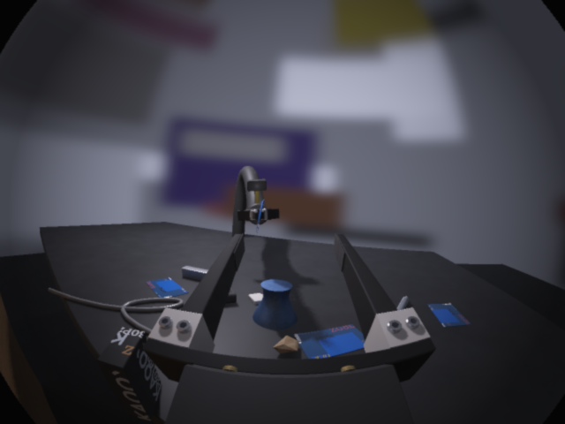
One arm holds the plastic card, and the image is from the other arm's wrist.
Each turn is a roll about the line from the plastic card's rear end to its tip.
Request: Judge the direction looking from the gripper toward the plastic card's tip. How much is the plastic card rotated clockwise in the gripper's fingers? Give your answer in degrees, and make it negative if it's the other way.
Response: -15
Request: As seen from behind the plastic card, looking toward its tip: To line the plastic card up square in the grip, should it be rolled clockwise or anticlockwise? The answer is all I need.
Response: clockwise
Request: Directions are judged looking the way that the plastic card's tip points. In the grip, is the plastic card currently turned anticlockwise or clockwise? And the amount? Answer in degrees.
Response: 15° anticlockwise
